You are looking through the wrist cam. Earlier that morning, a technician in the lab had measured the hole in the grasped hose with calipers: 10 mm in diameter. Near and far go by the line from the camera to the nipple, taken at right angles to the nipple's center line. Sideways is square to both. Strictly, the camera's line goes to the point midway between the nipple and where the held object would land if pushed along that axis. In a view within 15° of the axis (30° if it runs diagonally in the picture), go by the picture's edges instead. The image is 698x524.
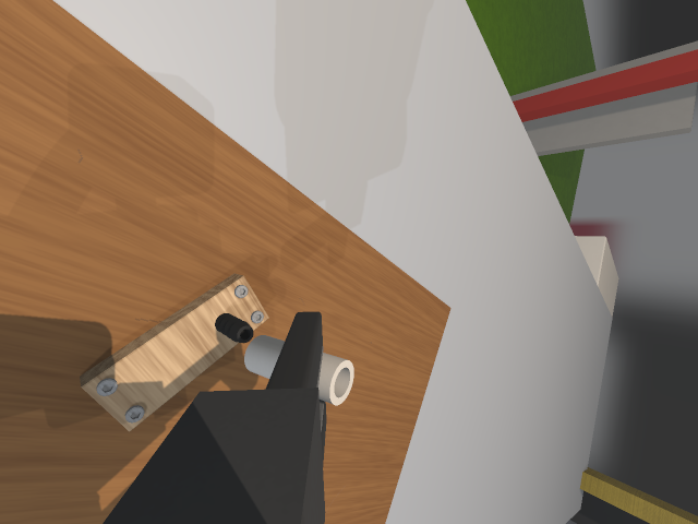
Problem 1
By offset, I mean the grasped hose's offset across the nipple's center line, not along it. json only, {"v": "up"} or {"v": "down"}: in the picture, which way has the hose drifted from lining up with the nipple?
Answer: {"v": "down"}
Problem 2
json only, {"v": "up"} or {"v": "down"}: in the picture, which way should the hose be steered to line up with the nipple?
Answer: {"v": "up"}
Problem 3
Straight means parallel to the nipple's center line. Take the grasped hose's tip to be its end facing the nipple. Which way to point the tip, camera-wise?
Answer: Away from the camera.
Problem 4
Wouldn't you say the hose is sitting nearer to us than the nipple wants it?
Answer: No
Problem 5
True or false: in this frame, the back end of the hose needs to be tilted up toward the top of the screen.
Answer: False
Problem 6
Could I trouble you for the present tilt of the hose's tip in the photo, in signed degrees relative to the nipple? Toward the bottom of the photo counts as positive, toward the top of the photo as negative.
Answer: +8°
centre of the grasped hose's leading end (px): (258, 353)
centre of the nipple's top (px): (245, 334)
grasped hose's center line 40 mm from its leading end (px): (340, 381)
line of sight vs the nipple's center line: 30 degrees
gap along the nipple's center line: 10.2 mm
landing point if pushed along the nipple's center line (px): (247, 346)
